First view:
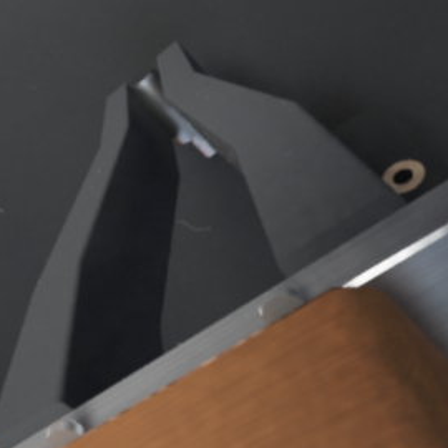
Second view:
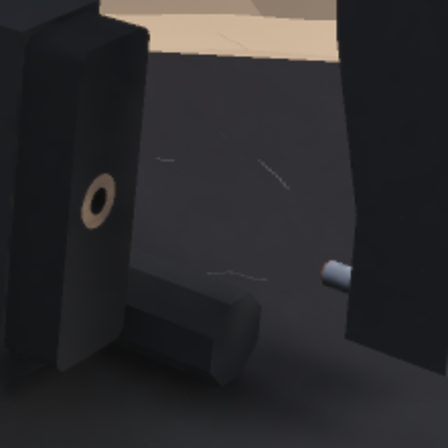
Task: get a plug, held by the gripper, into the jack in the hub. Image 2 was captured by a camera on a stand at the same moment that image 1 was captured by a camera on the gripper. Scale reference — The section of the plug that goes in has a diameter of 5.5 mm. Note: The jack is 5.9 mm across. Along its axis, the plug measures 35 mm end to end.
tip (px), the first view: (213, 151)
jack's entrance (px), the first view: (402, 176)
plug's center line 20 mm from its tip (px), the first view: (172, 109)
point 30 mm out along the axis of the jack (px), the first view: (345, 105)
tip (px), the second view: (324, 271)
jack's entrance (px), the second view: (98, 201)
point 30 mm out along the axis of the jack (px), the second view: (229, 248)
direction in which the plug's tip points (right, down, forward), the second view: [-0.73, -0.24, 0.63]
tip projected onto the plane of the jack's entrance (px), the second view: (193, 224)
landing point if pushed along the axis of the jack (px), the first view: (270, 212)
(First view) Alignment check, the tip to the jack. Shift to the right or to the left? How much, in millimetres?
36.8 mm right
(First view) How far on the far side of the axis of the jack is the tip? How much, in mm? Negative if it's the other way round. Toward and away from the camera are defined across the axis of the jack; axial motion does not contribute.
22.6
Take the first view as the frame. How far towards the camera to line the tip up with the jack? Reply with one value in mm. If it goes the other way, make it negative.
22.6
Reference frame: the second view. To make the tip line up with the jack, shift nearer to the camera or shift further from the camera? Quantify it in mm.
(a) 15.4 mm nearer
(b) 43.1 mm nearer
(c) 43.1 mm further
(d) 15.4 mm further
b
